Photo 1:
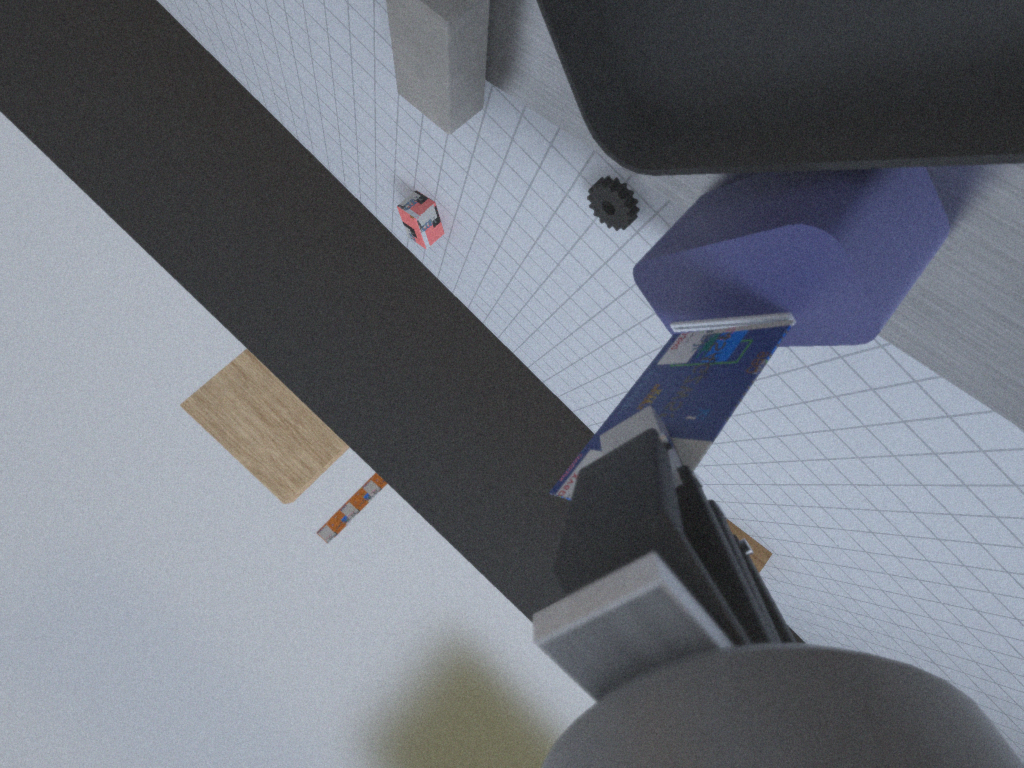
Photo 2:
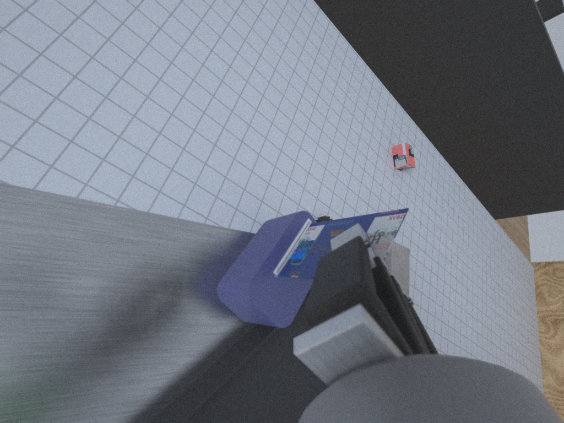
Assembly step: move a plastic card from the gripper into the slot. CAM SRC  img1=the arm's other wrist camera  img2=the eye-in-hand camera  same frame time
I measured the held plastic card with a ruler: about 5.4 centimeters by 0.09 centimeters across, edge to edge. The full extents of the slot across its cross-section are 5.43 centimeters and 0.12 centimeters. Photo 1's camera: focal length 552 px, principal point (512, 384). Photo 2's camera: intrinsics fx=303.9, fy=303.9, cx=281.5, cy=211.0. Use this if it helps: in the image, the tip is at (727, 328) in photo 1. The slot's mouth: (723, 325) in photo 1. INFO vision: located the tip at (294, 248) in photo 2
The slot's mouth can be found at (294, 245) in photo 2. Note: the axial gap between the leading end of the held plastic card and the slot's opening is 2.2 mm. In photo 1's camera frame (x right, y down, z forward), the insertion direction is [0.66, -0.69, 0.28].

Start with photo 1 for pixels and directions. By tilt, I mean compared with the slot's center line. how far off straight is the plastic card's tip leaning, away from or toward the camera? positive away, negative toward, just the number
+3.5°
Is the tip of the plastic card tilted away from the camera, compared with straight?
Yes
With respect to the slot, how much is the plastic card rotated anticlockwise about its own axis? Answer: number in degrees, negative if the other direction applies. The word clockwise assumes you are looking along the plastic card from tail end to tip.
0.0
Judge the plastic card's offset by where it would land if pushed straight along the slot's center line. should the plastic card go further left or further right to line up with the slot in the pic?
further left
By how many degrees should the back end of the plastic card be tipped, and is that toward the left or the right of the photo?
2.7°, toward the left.
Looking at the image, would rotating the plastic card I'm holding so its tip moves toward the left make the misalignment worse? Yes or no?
Yes
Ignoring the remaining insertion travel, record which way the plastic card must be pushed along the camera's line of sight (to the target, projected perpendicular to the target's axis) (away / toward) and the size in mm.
Away, 3.0 mm
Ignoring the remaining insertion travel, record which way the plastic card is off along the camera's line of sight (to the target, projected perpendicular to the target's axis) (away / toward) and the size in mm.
Toward, 3.0 mm
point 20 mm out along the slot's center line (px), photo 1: (693, 361)
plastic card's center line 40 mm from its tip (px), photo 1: (671, 404)
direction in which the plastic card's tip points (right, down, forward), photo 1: [0.63, -0.70, 0.35]
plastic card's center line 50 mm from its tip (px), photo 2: (343, 245)
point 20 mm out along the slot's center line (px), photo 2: (312, 242)
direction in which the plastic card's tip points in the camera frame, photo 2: [-0.58, 0.14, 0.80]
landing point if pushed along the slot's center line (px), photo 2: (292, 248)
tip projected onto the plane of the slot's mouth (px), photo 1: (730, 324)
